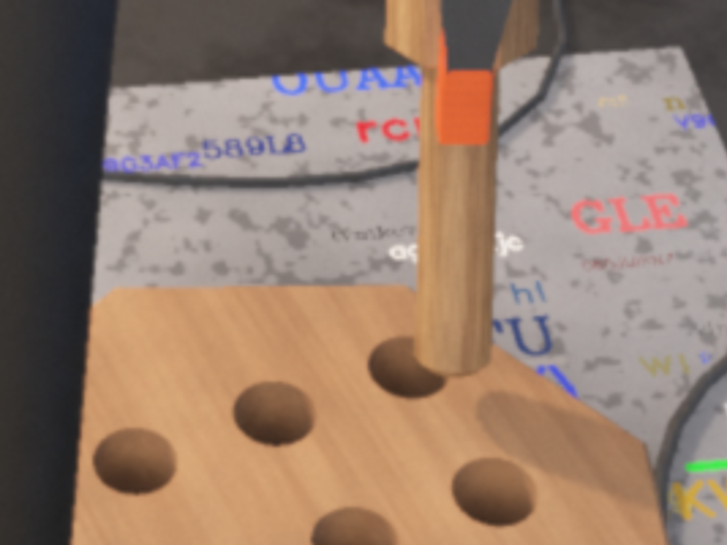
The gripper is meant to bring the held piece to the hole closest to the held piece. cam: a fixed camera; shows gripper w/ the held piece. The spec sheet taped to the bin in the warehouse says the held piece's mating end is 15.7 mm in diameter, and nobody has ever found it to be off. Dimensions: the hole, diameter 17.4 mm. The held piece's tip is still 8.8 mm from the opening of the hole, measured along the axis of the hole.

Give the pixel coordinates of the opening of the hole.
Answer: (409, 367)
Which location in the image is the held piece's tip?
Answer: (453, 364)
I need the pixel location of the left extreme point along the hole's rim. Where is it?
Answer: (367, 361)
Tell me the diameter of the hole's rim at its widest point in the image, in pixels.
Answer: 83 px
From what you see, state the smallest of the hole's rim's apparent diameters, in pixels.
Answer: 62 px
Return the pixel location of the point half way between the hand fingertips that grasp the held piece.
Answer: (451, 63)
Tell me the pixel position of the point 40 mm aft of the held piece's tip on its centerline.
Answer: (457, 185)
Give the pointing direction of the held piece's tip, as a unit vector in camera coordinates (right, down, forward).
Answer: [0.02, 0.96, 0.29]
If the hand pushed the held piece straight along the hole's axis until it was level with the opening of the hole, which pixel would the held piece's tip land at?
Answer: (449, 392)
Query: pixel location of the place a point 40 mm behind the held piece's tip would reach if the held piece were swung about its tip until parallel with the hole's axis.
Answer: (470, 227)
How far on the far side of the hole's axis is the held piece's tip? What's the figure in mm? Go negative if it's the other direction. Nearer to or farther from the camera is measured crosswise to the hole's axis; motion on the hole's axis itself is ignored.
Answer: -5.3
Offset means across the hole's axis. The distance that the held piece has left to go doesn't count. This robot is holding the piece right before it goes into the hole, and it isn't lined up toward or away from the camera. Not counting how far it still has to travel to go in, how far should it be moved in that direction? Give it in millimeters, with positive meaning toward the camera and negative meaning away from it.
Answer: -5.3 mm
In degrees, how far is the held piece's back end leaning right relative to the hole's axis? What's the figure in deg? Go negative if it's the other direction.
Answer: -5
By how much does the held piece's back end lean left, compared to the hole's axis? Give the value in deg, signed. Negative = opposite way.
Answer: 5
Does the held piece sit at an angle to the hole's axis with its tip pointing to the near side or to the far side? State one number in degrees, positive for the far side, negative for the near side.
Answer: -21
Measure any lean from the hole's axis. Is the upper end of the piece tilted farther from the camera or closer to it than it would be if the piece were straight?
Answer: farther
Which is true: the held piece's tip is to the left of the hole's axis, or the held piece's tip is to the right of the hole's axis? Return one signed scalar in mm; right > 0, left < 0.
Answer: 9.0
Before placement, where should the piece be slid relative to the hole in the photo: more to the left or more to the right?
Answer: It should be slid more to the left.
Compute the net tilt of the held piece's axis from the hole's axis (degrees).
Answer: 22 deg
